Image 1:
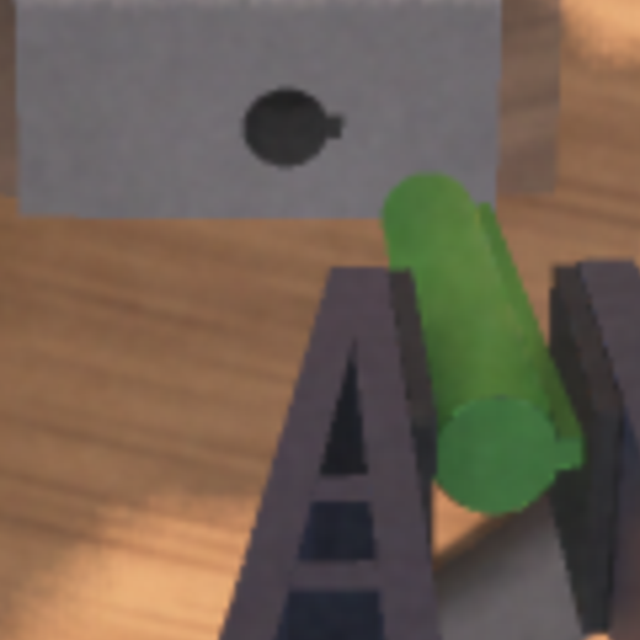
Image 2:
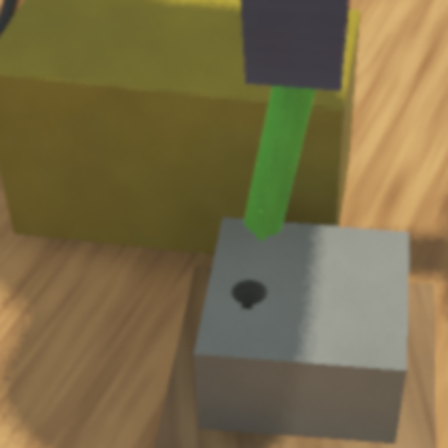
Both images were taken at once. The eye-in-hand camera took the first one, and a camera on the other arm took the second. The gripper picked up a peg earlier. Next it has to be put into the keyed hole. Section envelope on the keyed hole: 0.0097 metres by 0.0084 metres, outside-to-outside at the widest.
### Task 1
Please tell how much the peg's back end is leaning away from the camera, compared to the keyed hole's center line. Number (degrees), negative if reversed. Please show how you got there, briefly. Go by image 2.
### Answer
If it were straight, the peg would be seen about 49° from end-on
It's seen about 49° from end-on
Its back end leans 49 - 49 = 0°
Final answer: 0
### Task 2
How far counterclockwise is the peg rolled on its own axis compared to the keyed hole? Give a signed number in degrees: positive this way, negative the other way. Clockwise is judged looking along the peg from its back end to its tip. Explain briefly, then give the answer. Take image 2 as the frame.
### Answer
Across its tip, its midline runs from (244,219) to (281,227)
Matched to the keyed hole, that would run from (244,219) to (281,227)
So it's rolled about 0°
Final answer: 0
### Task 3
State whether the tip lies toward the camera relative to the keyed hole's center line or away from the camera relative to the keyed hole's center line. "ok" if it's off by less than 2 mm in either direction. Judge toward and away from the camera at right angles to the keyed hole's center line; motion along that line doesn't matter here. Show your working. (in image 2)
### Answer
Image 2: tip at (263,223), keyed hole at (249,292)
Image 1: tip at (428,216), keyed hole at (285,128)
Let g be the gap along the axis, d the offset away from image 2's camera, and s the offset to the right in image 2
s ≈ 3.1 mm
In image 2 it looks 14.1 mm out along the axis: 0.71 g + 0.7 d - 0.01 s = 14.1
In image 1 it looks 11.5 mm across the axis (right is positive): -1.0 d - 0.06 s = 11.5
Solving: g = 31.4 mm, d = -11.7 mm
Final answer: Toward
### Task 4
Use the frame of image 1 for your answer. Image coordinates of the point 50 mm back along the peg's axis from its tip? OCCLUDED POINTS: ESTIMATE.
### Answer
(482,407)
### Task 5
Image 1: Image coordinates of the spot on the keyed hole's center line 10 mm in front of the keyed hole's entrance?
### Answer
(288,167)
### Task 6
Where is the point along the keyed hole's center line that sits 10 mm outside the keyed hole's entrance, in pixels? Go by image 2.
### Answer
(248,261)
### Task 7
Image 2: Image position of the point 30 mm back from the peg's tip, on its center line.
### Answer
(290,103)
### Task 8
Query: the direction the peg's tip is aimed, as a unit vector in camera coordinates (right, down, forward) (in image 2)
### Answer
[-0.22, 0.68, 0.70]
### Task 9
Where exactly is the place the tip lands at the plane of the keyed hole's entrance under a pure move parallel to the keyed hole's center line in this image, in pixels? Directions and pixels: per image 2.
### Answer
(263,328)
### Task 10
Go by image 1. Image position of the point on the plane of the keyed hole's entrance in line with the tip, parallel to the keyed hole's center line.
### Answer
(403,84)
